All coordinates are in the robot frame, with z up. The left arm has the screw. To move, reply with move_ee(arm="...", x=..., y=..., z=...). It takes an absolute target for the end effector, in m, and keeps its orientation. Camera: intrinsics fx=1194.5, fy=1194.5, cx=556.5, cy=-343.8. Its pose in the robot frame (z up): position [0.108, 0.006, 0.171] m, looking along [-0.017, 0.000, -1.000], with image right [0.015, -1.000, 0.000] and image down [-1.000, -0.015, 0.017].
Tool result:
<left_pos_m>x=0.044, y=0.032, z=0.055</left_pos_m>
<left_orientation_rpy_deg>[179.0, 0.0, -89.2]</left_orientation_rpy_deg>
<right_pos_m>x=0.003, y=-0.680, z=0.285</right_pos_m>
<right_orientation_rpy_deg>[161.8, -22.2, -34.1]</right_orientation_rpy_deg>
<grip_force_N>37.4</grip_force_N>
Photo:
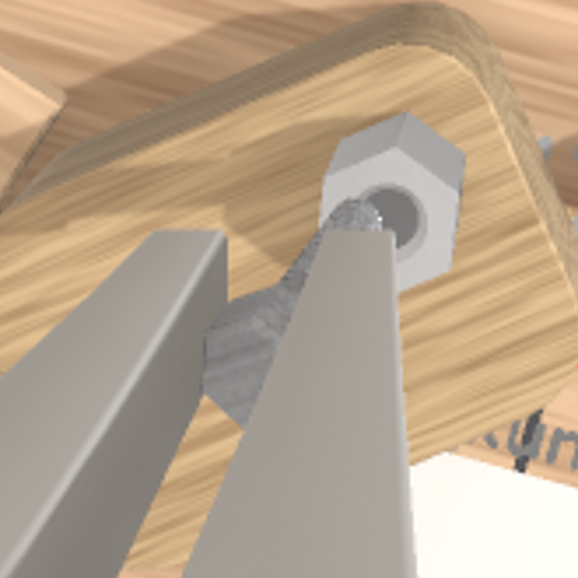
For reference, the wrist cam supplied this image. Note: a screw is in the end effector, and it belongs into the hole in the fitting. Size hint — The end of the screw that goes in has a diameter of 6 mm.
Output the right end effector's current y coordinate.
-0.680 m
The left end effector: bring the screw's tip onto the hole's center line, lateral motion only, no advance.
move_ee(arm="left", x=0.042, y=0.029, z=0.055)
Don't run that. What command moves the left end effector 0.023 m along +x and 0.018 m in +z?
move_ee(arm="left", x=0.067, y=0.032, z=0.073)
